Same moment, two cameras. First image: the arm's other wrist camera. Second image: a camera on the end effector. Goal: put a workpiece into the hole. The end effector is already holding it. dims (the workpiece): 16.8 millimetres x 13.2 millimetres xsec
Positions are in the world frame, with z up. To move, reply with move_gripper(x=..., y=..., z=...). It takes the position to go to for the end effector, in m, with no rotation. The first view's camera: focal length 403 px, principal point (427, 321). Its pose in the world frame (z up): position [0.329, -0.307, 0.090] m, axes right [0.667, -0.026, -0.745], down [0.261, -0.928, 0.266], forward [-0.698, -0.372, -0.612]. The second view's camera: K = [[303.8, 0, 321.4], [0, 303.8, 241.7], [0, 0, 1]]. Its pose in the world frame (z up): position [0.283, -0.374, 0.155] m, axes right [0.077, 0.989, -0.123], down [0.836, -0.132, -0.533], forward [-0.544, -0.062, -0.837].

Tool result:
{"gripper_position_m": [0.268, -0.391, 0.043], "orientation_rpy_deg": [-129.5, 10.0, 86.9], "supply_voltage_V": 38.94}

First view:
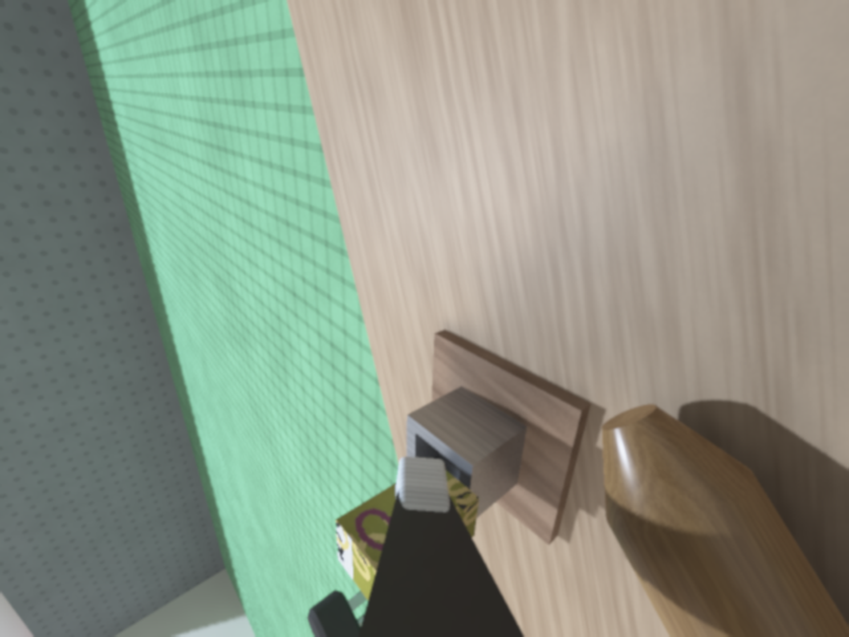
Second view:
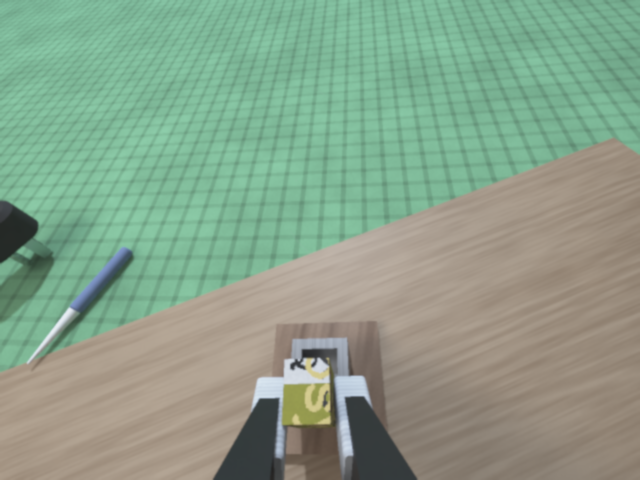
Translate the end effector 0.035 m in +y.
move_gripper(x=0.268, y=-0.356, z=0.043)

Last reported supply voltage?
38.94 V
